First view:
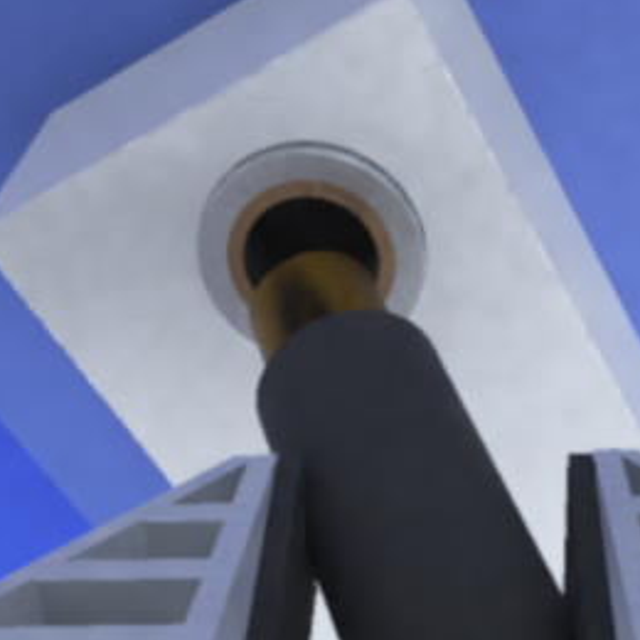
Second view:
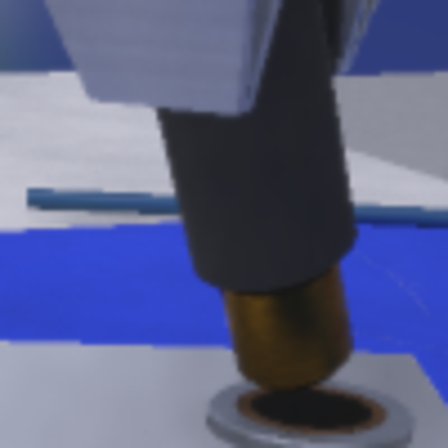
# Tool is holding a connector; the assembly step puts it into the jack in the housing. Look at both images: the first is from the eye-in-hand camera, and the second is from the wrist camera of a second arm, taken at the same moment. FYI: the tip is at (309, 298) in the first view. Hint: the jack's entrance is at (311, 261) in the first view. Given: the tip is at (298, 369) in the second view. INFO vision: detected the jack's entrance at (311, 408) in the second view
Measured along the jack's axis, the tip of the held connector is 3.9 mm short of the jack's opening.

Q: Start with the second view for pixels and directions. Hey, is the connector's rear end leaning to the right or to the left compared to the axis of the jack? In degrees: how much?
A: Left, 14.2 degrees
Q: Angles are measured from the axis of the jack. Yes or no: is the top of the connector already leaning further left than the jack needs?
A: yes
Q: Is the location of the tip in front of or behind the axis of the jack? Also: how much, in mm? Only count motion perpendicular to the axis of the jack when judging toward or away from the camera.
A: Behind, 0.6 mm
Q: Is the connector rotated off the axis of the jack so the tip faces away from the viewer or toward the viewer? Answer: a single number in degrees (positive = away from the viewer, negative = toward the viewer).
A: +15.2
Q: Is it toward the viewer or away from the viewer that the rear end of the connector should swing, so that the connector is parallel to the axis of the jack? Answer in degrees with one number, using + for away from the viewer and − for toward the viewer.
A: +15.2
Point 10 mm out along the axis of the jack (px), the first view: (301, 310)
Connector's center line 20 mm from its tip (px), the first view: (368, 433)
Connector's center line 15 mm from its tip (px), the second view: (272, 238)
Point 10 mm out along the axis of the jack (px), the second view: (320, 314)
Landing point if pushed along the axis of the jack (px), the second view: (294, 405)
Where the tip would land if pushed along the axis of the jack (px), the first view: (312, 279)
